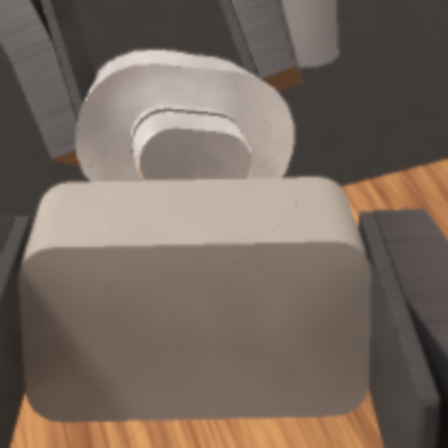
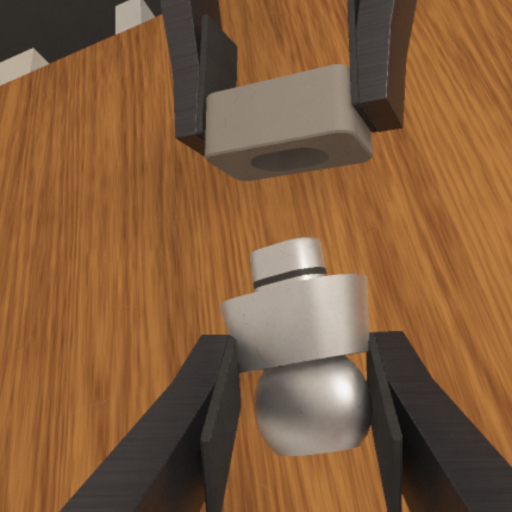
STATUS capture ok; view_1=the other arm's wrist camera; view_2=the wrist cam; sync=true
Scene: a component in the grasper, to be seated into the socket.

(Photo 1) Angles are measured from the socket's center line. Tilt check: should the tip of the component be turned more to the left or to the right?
left
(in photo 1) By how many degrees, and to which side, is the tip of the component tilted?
8° to the right
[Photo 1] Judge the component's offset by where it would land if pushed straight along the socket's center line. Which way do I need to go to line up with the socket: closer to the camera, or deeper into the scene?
Deeper into the scene.
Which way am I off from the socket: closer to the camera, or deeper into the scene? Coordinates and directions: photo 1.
Closer to the camera.
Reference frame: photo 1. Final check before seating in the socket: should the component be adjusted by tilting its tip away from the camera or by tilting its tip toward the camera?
It should be adjusted by tilting its tip 3° away from the camera.
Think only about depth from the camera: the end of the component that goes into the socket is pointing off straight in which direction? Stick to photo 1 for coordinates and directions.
Toward the camera
